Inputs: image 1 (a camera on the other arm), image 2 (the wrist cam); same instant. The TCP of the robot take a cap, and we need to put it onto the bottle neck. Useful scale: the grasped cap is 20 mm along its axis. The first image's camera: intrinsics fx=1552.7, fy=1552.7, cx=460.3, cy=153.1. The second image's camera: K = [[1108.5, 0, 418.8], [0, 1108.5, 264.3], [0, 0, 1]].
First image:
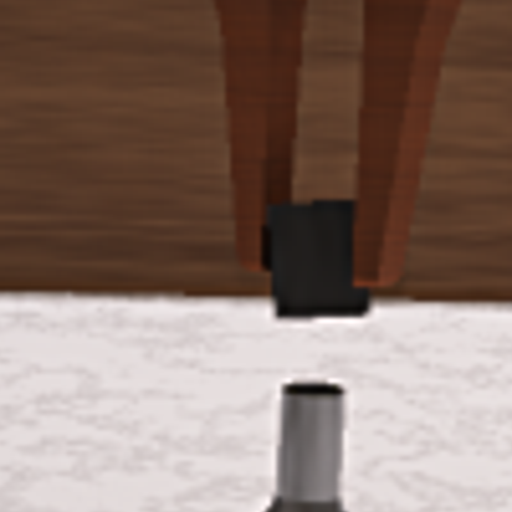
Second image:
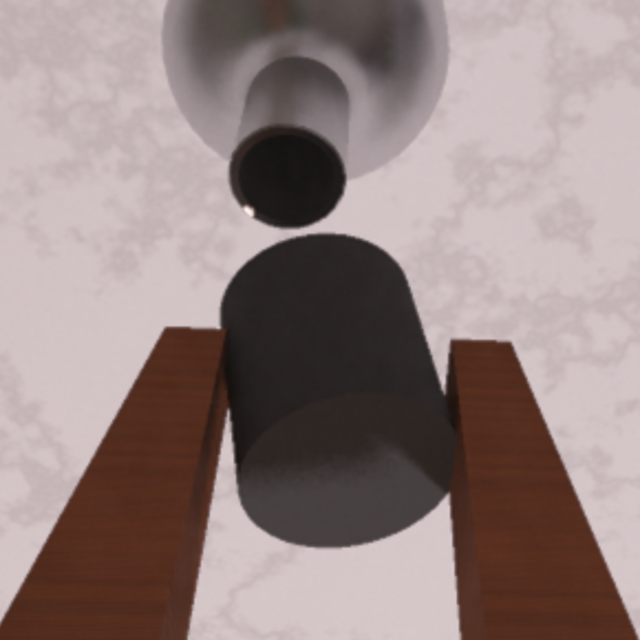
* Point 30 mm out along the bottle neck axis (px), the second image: (259, 358)
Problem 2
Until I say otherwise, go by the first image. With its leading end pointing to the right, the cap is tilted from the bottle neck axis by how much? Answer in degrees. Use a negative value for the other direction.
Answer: 6
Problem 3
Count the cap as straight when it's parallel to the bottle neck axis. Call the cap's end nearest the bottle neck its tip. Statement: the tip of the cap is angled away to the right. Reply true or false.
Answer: true
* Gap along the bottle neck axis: 11 mm
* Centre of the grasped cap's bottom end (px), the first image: (322, 317)
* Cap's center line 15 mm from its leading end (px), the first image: (319, 234)
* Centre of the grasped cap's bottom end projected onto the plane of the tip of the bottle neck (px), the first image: (319, 378)
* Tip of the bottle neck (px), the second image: (287, 179)
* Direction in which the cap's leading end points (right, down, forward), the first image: [0.05, 0.99, -0.11]
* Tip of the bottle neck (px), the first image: (313, 388)
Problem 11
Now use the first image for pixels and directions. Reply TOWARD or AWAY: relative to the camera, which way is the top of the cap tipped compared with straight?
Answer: AWAY
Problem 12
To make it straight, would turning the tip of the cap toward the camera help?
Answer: No
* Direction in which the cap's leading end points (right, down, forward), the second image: [-0.21, -0.61, 0.77]
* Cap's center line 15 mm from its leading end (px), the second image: (340, 425)
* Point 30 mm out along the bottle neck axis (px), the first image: (323, 218)
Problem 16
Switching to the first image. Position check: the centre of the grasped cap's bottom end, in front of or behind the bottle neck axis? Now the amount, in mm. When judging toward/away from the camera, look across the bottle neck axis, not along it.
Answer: 8 mm behind
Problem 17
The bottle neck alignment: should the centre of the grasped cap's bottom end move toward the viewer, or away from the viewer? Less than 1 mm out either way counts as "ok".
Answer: Toward
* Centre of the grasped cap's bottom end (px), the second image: (316, 308)
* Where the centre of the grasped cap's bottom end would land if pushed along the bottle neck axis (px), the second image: (321, 249)
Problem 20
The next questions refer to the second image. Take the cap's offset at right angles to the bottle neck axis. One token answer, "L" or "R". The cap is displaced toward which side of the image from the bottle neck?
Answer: R
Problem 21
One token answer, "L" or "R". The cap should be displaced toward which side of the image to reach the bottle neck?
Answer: L
